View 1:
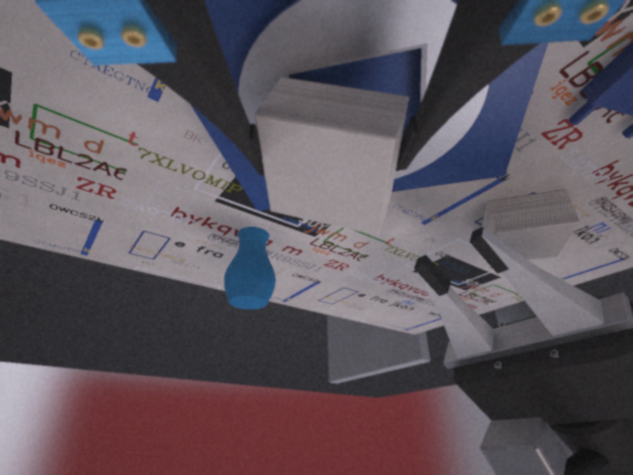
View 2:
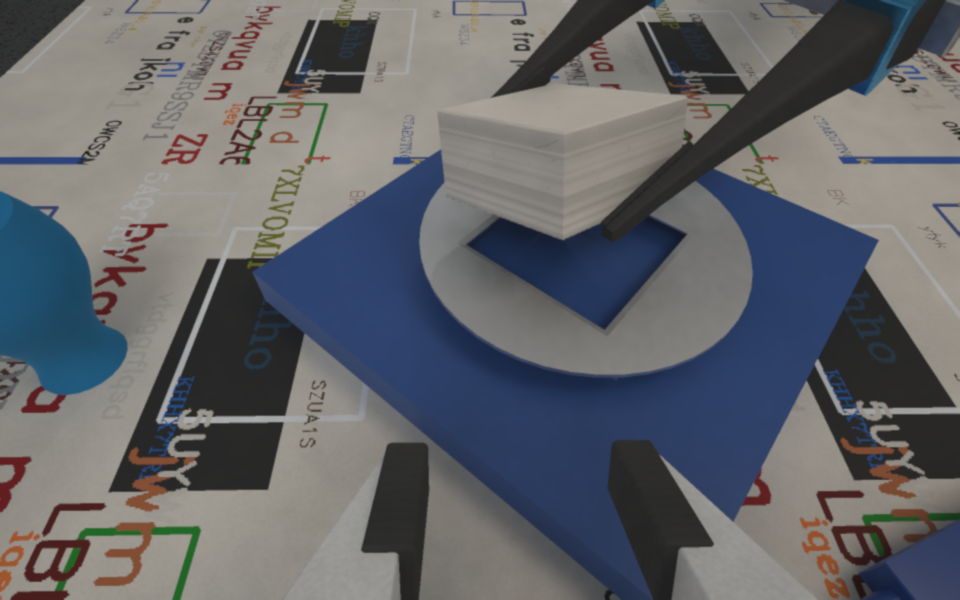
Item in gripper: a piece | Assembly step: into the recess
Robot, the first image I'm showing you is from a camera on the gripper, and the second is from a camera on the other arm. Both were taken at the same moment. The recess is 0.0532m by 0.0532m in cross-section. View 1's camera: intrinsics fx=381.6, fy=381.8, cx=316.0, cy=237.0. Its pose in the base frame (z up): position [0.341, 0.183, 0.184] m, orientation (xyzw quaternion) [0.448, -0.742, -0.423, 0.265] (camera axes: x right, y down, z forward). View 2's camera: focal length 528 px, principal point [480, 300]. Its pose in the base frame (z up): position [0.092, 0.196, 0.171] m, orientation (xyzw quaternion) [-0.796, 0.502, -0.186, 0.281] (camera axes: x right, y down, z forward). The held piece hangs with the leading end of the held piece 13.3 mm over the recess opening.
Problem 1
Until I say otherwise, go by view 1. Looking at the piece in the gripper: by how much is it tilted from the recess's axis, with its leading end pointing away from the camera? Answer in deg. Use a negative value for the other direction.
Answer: 11
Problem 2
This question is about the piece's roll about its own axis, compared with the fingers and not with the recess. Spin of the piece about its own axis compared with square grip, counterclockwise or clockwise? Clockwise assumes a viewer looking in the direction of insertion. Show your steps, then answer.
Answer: Across its leading end, its midline runs from [288, 130] to [397, 150]
Square in the fingers, that would run from [288, 131] to [397, 149]
So it's rolled about 2° clockwise
Answer: Clockwise
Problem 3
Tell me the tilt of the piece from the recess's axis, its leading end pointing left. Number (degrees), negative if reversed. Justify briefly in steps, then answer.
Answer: Leading end at [341, 140]
20 mm back along its center line: [328, 168]
If it were straight, that would be at [343, 175]
The difference has a component of 14.6 px left
At about 2.42 px/mm, that's 14.6 / 2.42 = 6.0 mm
Its back end leans asin(6.0 / 20) = 17° that way, so its leading end points right
Answer: -17
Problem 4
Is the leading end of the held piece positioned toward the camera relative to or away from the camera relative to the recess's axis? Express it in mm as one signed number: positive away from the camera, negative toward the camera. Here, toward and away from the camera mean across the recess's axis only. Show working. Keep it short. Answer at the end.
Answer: View 1: leading end at [341, 140], recess at [360, 114]
View 2: leading end at [558, 194], recess at [578, 237]
Let g be the gap along the axis, d the offset away from view 1's camera, and s the offset to the right in view 1
s ≈ -9.6 mm
In view 1 it looks 9.7 mm out along the axis: 0.68 g + 0.74 d + 0.03 s = 9.7
In view 2 it looks 12.1 mm out along the axis: 0.73 g - 0.59 d - 0.33 s = 12.1
Solving: g = 13.3 mm, d = 1.3 mm
Answer: 1.3
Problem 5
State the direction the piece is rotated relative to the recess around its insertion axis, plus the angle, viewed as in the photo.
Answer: clockwise, 10°
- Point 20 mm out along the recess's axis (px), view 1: [364, 146]
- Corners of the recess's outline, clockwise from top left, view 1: [288, 76], [422, 48], [419, 145], [316, 161]
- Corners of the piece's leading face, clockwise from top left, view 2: [449, 198], [555, 162], [673, 190], [562, 240]
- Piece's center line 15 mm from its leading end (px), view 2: [558, 147]
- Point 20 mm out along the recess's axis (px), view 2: [589, 189]
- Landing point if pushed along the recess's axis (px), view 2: [553, 225]
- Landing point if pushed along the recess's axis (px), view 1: [339, 119]
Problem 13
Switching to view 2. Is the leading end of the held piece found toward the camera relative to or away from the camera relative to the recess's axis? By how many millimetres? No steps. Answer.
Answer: 3.8 mm away
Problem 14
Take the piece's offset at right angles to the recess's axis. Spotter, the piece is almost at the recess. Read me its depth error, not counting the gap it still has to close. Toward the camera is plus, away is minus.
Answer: -3.8 mm
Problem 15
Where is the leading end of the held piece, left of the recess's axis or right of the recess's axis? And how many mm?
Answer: 9.0 mm left
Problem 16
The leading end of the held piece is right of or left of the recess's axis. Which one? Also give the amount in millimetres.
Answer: 9.0 mm left
